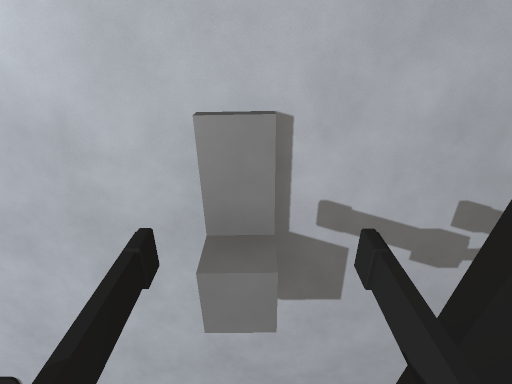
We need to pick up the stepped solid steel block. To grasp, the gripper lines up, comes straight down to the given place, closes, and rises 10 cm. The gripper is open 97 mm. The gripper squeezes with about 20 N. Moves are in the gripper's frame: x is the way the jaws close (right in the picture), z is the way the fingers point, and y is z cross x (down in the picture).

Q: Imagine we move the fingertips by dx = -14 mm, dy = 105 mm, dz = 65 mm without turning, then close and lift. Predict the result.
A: It swings in the fingers, since they grip too far from its center of mass.

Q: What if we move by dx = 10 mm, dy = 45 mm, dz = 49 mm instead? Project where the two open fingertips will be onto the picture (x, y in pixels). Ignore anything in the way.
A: (202, 255) and (338, 256)

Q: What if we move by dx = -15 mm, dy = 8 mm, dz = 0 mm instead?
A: (129, 260) and (324, 261)
